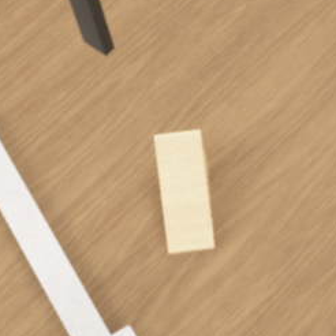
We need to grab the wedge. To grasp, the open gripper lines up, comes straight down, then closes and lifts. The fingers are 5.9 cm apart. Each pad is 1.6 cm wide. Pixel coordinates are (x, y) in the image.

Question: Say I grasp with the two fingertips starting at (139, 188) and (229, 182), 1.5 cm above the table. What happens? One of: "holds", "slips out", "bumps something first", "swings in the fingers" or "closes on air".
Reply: holds
